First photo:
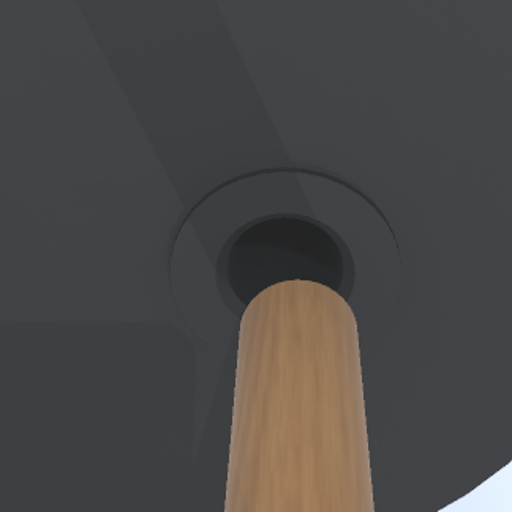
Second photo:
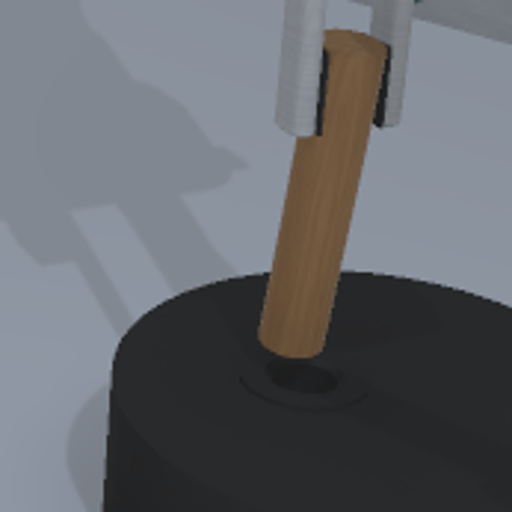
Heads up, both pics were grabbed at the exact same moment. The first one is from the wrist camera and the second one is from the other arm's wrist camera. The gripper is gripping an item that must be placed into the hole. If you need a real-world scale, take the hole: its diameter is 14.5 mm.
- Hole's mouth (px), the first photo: [285, 274]
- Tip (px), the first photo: [298, 333]
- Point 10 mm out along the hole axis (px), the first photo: [285, 318]
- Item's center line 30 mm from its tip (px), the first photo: [299, 466]
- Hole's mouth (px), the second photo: [304, 373]
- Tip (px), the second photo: [290, 339]
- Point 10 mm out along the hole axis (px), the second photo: [310, 332]
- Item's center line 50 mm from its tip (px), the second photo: [334, 129]
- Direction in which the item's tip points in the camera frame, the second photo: [-0.07, 0.81, 0.58]
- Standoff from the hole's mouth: 6 mm
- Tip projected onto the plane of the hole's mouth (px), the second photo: [287, 365]
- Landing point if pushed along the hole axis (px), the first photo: [297, 305]
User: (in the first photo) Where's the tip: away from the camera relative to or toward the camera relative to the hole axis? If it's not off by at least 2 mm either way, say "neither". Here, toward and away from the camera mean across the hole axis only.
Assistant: Away
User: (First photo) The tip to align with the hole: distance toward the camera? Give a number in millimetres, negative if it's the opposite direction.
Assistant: 5
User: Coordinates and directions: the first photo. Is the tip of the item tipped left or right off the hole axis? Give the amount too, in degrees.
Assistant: Right, 1°
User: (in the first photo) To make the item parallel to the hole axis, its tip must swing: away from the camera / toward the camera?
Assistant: Toward
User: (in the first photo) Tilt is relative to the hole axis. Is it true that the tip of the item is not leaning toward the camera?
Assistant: Yes
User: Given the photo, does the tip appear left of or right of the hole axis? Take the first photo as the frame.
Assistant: Right
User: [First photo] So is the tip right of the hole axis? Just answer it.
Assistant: Yes
